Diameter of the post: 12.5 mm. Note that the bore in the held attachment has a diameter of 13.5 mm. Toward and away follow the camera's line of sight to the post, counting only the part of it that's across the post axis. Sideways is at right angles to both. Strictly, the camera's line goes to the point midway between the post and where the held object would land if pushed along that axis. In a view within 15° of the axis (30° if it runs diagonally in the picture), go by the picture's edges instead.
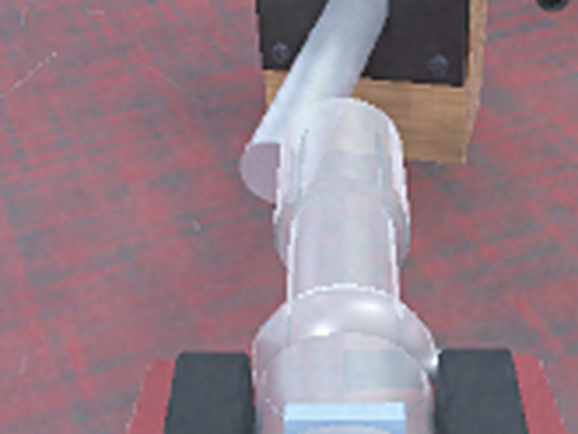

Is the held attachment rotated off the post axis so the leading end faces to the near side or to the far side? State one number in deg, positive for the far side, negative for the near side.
+9
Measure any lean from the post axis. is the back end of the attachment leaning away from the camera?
no
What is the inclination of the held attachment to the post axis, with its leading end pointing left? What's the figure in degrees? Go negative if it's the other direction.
+11
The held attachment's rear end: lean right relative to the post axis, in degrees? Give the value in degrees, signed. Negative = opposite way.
+11
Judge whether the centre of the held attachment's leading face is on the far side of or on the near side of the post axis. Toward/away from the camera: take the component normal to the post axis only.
near side
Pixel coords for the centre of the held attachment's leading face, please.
(341,152)
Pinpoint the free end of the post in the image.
(275,173)
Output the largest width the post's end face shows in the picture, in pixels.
74 px
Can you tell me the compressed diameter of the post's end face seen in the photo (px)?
58 px
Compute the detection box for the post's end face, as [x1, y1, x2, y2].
[240, 141, 310, 203]
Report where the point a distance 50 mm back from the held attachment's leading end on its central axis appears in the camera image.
(343,358)
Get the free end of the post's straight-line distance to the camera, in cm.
17.2 cm
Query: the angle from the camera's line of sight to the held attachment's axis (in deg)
29°
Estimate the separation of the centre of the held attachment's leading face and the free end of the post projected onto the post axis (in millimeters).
5.0 mm
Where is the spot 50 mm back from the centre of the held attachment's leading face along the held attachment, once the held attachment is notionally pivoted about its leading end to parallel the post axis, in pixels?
(246,369)
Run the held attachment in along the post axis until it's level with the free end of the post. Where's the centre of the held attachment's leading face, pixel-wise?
(348,136)
